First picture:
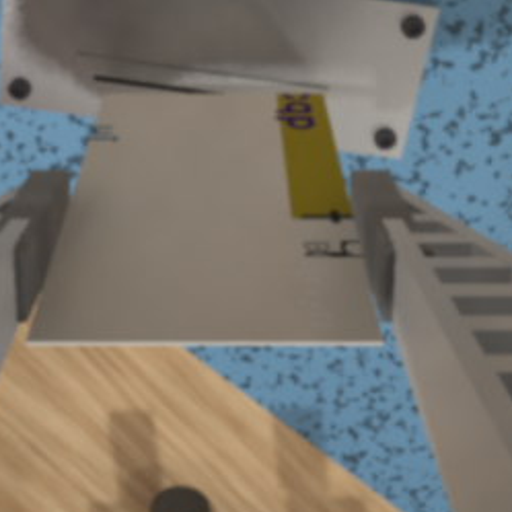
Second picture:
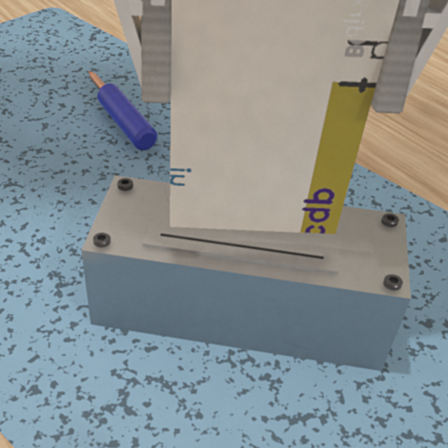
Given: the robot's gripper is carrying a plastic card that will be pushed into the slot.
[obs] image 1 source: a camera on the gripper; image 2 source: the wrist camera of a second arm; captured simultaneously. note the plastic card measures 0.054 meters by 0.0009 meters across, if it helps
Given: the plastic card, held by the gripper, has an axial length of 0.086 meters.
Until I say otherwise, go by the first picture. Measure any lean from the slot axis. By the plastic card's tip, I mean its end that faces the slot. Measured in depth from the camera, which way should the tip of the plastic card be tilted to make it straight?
Away from the camera
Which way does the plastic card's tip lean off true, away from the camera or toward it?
Toward
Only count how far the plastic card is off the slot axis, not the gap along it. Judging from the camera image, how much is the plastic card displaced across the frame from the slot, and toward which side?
3.2 mm toward the right
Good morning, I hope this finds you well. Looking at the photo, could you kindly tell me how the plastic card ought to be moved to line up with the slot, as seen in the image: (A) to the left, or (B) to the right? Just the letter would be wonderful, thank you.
A
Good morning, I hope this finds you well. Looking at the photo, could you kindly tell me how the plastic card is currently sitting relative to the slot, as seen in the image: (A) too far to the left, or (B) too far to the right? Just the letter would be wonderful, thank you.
B
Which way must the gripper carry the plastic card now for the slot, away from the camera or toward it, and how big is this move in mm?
Away from the camera, 2.1 mm.
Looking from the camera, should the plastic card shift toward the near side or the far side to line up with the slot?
Far side
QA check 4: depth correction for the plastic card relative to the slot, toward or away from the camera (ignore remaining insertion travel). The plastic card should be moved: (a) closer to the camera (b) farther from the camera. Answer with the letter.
b
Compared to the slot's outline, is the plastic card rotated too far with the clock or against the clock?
against
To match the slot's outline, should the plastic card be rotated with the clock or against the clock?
with
